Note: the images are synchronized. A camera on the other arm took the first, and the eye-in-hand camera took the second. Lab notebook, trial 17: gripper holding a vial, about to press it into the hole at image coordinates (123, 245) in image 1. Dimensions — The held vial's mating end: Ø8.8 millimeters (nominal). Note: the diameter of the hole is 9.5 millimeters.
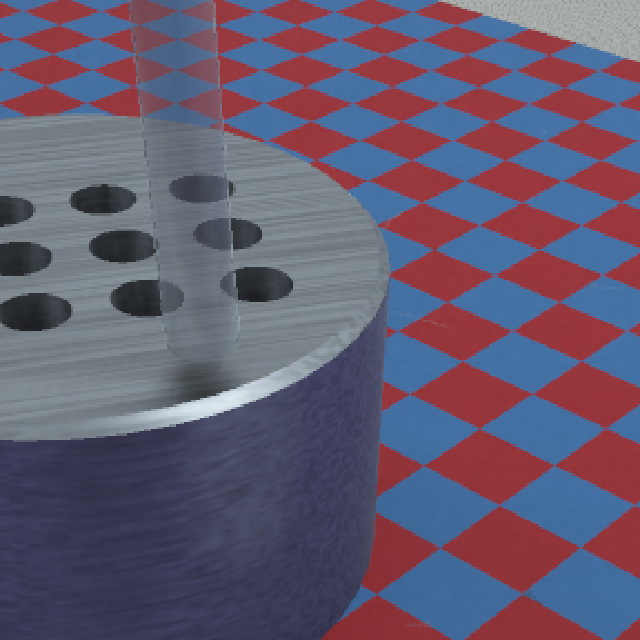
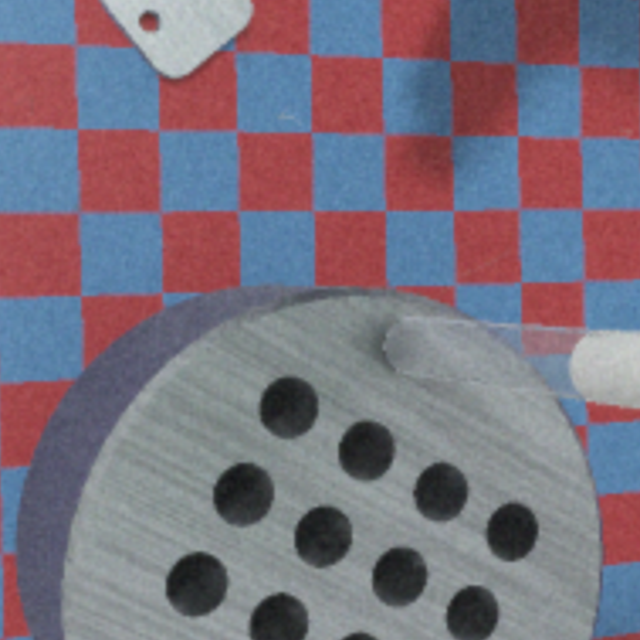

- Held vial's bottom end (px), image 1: x=202, y=343
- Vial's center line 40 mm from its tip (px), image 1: x=173, y=30
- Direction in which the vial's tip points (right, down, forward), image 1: [0.07, 0.84, 0.53]
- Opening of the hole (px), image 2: x=323, y=536
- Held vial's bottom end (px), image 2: x=407, y=345
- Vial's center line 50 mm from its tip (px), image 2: x=607, y=366
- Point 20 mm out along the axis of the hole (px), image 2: x=374, y=561
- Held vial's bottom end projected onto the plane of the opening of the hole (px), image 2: x=400, y=344
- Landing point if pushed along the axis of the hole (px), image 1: x=202, y=362

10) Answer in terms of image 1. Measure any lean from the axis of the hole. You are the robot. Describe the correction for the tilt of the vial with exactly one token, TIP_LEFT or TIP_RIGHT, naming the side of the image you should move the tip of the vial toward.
TIP_LEFT

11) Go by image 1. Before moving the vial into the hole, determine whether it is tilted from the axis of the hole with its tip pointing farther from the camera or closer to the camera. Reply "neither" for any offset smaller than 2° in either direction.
Farther

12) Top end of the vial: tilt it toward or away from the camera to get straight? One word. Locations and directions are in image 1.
away

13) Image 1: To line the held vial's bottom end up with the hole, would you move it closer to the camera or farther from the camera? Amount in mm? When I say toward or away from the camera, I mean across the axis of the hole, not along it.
Farther, 29.8 mm

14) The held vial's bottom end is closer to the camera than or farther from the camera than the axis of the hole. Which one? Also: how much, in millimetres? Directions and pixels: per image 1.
Closer, 29.8 mm

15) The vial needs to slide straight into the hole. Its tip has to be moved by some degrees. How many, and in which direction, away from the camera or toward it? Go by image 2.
5 degrees, away from the camera.

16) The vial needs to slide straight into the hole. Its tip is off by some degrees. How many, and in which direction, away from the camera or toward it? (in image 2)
5 degrees, toward the camera.
